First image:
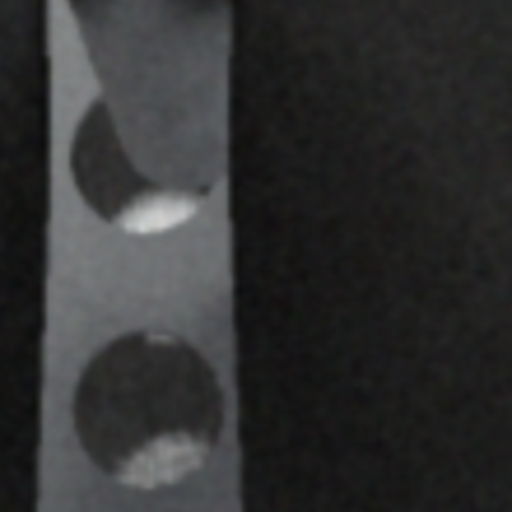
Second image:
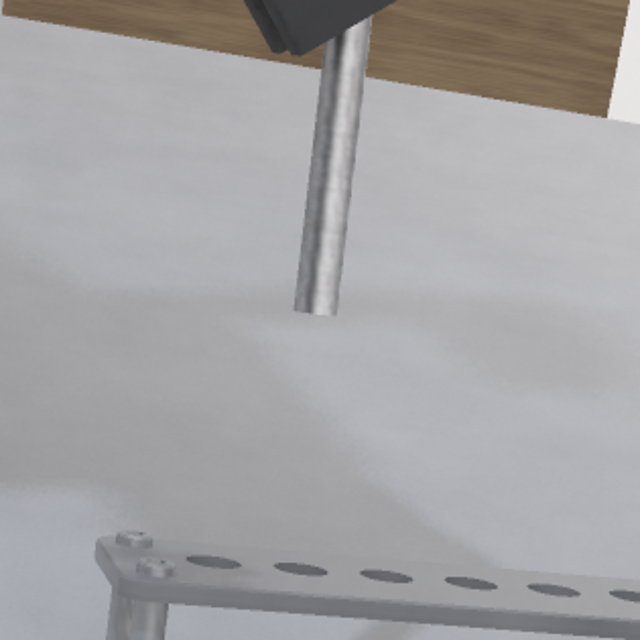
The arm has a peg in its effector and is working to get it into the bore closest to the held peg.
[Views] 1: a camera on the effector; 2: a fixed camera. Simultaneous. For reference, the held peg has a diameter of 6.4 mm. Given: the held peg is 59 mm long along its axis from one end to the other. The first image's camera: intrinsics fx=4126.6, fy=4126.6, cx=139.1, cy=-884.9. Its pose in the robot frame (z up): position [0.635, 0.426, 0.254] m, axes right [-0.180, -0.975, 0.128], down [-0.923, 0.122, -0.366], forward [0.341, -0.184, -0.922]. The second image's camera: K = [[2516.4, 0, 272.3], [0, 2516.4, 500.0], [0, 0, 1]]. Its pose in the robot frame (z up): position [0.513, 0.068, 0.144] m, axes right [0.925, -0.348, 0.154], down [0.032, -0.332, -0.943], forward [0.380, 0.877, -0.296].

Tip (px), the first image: [186, 120]
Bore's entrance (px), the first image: [144, 154]
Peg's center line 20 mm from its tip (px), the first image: [169, 54]
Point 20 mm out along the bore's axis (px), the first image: [144, 102]
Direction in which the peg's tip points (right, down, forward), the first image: [0.04, 0.36, 0.93]
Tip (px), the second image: [315, 312]
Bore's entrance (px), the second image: [300, 569]
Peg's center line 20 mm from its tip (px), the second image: [331, 174]
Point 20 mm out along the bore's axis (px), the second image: [318, 437]
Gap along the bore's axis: 38.4 mm
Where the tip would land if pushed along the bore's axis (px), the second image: [281, 570]
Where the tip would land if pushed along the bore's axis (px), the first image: [178, 218]
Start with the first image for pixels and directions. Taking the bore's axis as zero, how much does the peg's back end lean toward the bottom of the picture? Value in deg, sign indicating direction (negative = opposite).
0
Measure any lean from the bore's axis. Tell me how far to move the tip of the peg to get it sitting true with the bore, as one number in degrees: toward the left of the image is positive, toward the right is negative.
3°
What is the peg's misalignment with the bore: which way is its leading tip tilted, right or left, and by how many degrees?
Right, 3 degrees
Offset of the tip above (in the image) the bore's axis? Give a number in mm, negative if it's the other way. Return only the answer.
-3.4
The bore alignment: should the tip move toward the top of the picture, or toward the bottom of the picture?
Up
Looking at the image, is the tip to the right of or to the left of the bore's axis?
Right
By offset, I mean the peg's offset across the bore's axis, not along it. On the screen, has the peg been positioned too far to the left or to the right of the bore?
It has been positioned too far to the right.
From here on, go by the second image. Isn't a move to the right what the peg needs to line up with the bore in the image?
Yes
